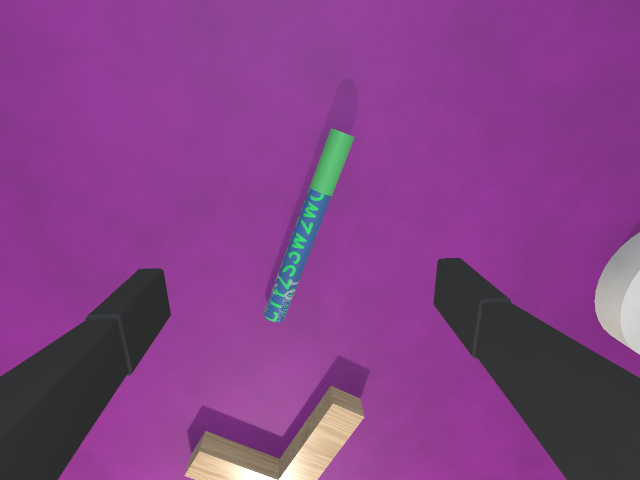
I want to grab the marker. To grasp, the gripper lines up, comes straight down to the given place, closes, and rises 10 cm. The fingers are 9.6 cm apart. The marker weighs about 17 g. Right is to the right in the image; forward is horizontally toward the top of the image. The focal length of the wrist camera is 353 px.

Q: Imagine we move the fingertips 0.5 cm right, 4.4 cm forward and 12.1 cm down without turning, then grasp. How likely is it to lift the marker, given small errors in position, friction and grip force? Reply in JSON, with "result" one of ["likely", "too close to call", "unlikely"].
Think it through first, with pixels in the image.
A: Open fingertips: [232, 144] and [380, 142]
Their height above the table: 0.6 cm
Way in: clear.
The fingers overlap it by 1.0 cm from their tips.
Width at the pads: 1.9 cm
Once gripped, the pads press on it head-on.
Weight: about 17 g
Center of mass: [305, 231], 6.3 cm horizontally from the middle of where it's gripped
The pads can hold that.
Answer: {"result": "likely"}

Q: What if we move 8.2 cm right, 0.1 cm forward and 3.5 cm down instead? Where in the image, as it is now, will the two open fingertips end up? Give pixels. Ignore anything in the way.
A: [377, 251] and [577, 244]

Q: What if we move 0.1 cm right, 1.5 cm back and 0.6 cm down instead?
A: [181, 320] and [428, 310]

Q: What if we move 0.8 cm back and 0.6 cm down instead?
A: [176, 303] and [427, 293]

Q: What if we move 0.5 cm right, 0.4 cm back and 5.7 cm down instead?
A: [217, 248] and [403, 242]
